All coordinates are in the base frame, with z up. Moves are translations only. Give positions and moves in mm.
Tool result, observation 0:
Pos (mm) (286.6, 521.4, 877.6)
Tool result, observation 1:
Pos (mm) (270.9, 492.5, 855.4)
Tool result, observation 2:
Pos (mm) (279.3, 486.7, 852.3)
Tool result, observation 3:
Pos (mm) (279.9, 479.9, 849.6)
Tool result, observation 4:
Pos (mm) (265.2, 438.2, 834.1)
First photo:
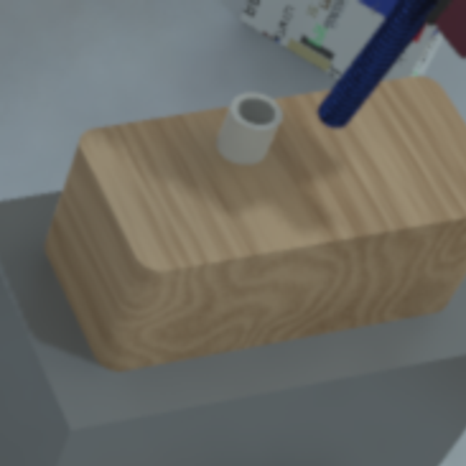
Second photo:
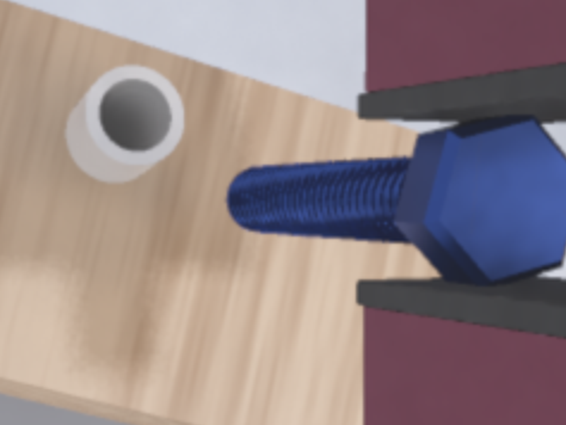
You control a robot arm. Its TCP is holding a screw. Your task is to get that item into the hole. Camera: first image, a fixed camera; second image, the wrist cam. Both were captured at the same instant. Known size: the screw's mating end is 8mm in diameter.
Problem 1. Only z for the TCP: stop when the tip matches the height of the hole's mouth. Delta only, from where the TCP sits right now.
(0.0, 0.0, -0.8)

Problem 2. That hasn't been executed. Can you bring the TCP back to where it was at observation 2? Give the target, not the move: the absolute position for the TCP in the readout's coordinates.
(279.3, 486.7, 852.3)
